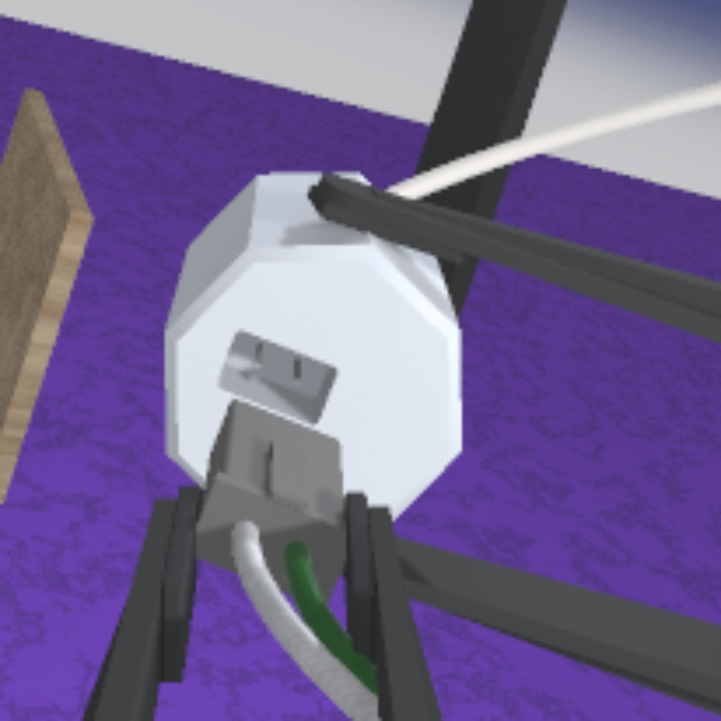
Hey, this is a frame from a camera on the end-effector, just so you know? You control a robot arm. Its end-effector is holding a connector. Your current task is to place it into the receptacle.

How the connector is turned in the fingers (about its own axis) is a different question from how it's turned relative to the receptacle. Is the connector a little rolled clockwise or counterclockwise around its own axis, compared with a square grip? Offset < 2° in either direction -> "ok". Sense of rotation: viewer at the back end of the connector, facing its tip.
Clockwise
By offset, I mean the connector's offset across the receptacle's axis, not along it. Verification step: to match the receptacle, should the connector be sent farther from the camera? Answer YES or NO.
NO
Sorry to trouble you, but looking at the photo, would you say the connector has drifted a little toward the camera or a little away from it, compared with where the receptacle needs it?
away
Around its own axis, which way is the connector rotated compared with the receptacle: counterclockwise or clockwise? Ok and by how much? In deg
0.0°
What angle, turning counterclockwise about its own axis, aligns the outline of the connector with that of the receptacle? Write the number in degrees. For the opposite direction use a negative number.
0.0
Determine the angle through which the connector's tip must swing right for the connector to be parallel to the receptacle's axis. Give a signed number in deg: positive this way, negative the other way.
0.0
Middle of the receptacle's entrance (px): (277, 377)
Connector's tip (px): (275, 448)
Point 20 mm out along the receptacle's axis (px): (274, 434)
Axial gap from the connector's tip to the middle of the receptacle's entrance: 19.4 mm
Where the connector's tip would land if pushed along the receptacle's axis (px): (277, 392)
